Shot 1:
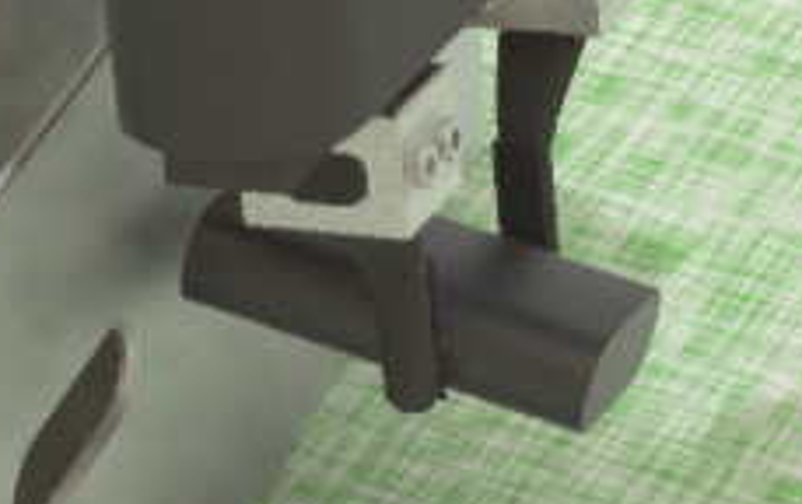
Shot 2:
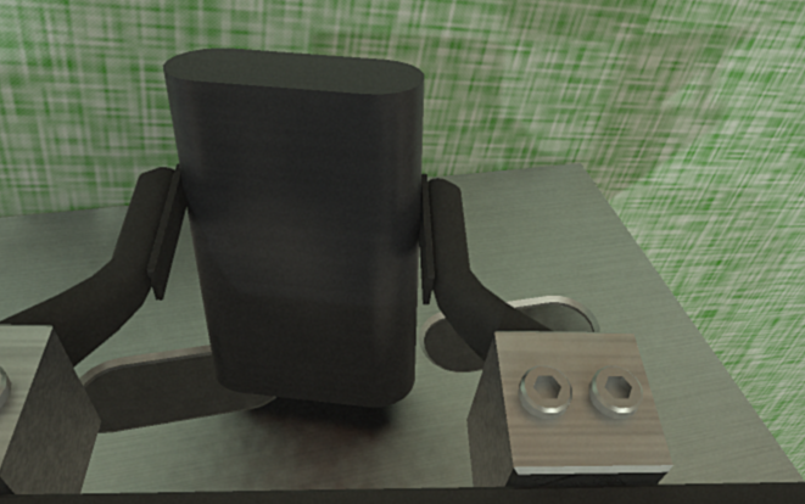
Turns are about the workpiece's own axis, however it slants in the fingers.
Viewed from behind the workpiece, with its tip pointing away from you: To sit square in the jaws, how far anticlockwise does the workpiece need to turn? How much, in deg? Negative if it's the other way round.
+11.4
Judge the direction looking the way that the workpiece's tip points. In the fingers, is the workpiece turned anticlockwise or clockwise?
clockwise
